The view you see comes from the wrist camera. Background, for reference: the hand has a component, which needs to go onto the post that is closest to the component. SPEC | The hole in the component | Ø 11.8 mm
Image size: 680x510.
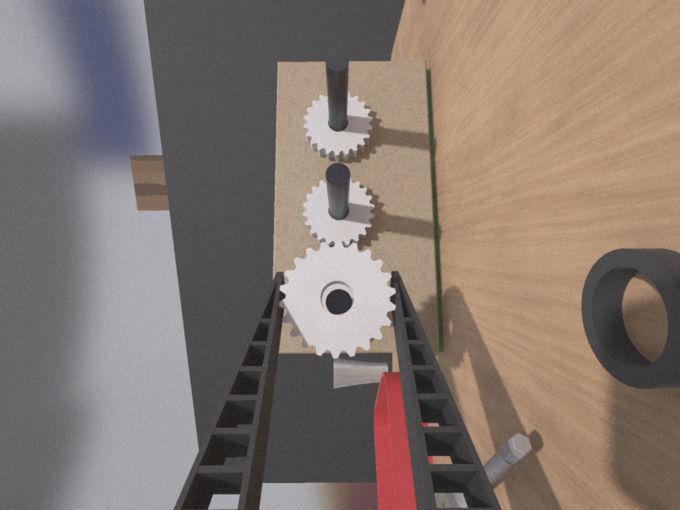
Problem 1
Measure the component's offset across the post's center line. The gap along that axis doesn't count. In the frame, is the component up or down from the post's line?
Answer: It's up from the line in the frame.
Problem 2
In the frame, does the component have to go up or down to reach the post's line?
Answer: It has to go down in the frame.
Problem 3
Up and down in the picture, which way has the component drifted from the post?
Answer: Up
